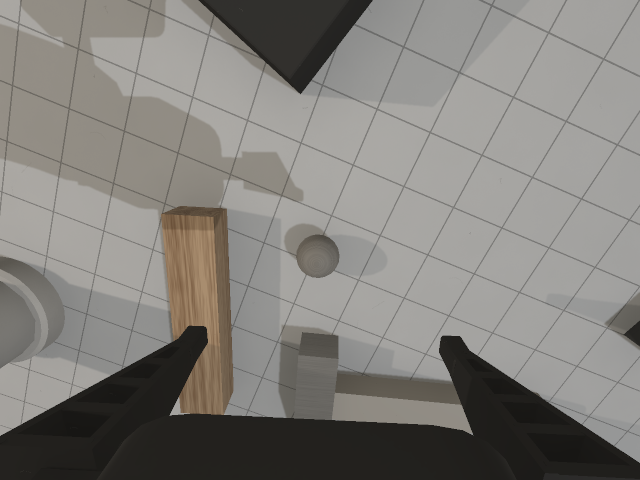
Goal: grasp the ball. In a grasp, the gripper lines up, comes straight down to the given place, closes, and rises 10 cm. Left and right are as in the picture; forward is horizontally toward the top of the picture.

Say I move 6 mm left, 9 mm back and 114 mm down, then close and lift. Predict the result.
It's held firmly, and lifts cleanly.

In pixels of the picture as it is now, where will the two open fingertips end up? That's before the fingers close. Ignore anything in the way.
[258, 256] and [380, 260]
